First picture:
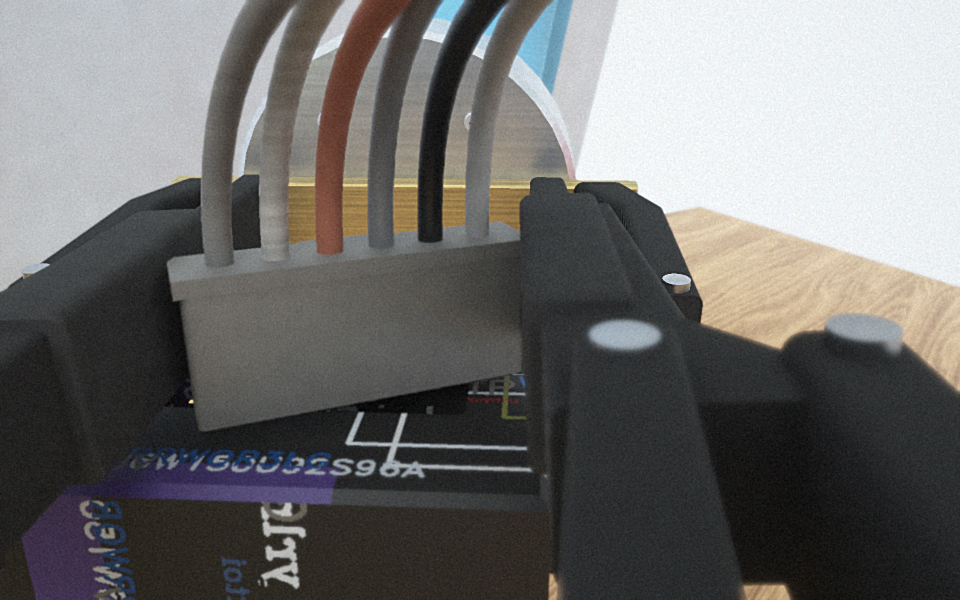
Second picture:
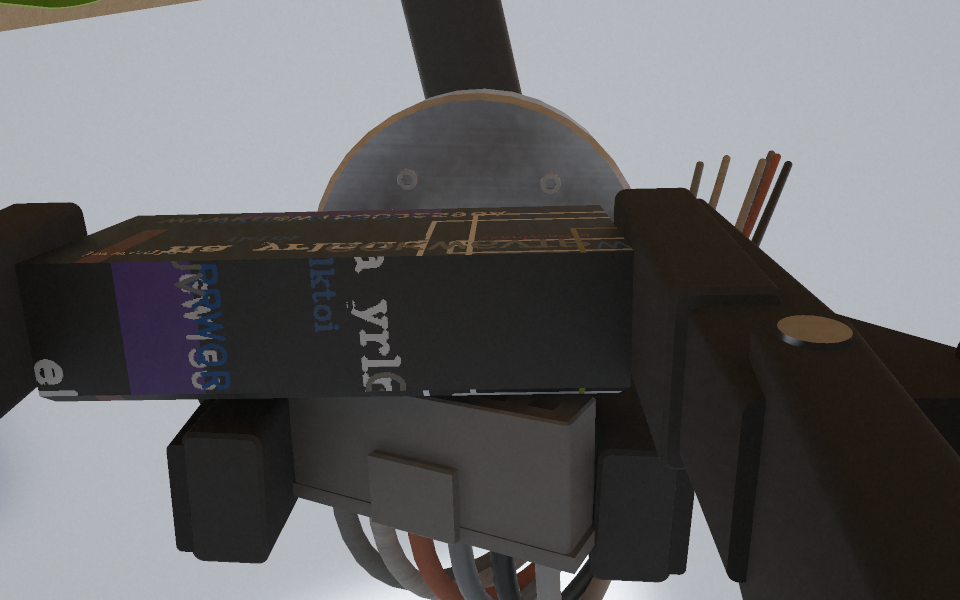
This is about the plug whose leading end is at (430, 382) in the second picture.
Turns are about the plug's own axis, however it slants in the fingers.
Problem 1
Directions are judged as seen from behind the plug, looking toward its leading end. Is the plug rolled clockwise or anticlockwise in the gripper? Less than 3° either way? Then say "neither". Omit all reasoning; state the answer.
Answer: anticlockwise
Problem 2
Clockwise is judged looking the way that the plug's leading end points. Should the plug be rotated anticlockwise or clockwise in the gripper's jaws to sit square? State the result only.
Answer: clockwise
